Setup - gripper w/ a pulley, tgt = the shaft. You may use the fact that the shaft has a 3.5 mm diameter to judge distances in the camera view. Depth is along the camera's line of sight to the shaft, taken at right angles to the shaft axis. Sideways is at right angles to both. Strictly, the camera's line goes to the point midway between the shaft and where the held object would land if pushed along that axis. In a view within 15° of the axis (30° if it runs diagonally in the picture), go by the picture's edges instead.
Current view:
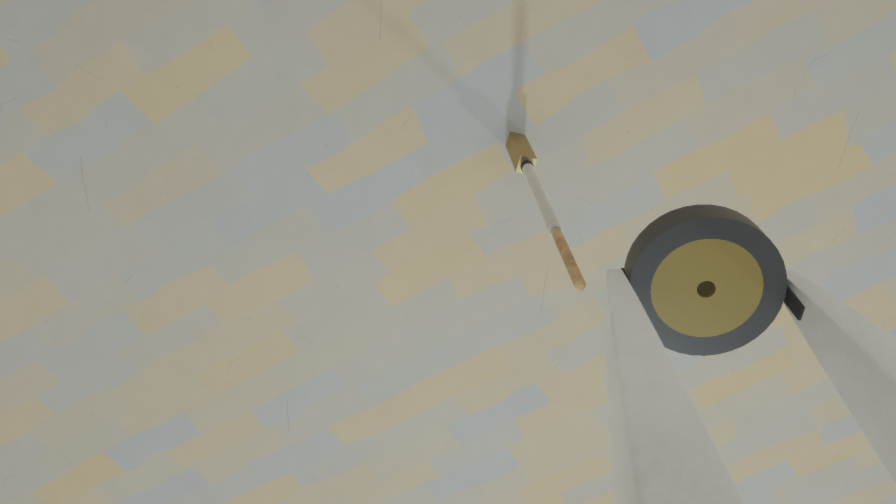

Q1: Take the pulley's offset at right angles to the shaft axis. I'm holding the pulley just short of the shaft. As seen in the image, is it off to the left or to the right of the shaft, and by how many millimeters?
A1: To the right, 29.7 mm
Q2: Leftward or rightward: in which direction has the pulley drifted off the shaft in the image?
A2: Rightward
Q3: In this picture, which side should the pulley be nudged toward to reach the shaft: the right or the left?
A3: It should be nudged toward the left.
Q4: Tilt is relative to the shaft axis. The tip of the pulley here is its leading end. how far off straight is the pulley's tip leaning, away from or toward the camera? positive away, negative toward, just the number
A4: +10.8°
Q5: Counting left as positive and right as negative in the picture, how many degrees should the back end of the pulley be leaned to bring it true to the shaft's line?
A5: -5.2°
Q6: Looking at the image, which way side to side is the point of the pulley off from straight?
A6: Right
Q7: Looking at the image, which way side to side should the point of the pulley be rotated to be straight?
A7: Left
